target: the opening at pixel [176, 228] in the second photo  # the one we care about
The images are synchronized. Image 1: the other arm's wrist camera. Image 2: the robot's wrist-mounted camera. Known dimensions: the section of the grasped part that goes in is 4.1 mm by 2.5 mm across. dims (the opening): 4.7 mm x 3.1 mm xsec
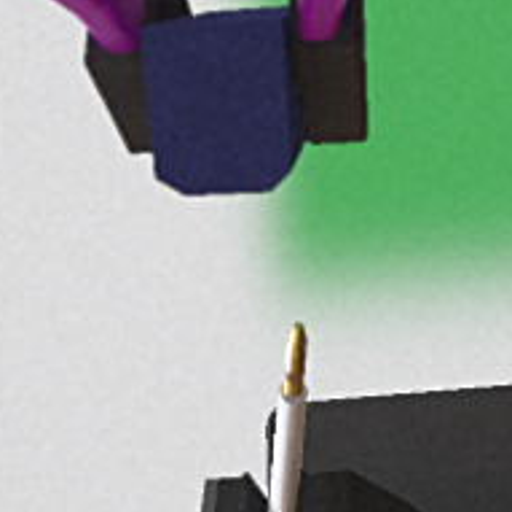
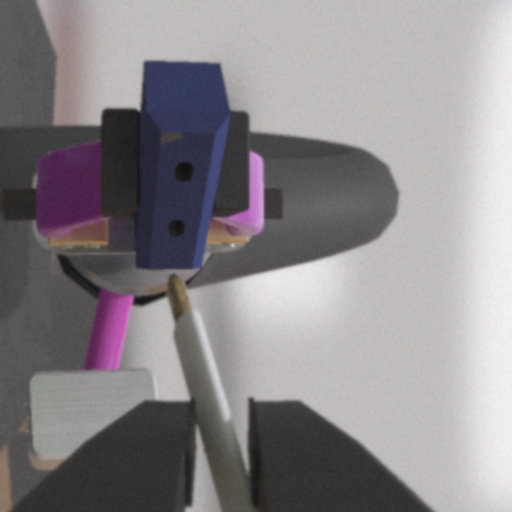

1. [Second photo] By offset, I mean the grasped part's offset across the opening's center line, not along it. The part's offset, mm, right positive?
-1 mm
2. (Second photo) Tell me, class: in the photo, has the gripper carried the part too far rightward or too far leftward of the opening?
It has carried it too far leftward.
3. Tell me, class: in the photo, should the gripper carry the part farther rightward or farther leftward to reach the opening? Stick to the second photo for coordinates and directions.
It should carry it farther rightward.
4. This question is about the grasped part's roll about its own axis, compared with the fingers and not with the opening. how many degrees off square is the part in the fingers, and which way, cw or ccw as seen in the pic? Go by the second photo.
12° cw
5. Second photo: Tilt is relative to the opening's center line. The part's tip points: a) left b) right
a
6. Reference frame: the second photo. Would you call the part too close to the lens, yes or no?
Yes
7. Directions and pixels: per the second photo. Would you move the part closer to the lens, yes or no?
No
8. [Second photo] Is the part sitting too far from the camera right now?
No
